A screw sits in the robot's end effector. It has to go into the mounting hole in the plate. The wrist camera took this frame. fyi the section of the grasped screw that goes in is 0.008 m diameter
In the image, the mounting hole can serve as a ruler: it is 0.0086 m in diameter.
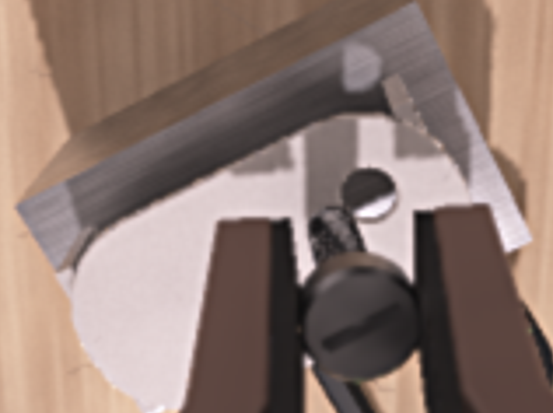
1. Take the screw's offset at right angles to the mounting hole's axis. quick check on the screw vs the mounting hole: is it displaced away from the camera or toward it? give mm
away from the camera, 4.2 mm
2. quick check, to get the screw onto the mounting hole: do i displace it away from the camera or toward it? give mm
toward the camera, 4.2 mm
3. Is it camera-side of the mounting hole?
No.
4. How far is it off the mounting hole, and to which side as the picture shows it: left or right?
6.4 mm to the left
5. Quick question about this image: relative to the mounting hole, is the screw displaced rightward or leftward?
It's displaced leftward.
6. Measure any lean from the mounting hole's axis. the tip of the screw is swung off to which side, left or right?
left
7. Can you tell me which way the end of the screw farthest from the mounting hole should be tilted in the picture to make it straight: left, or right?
Left
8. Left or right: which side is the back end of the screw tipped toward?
Right
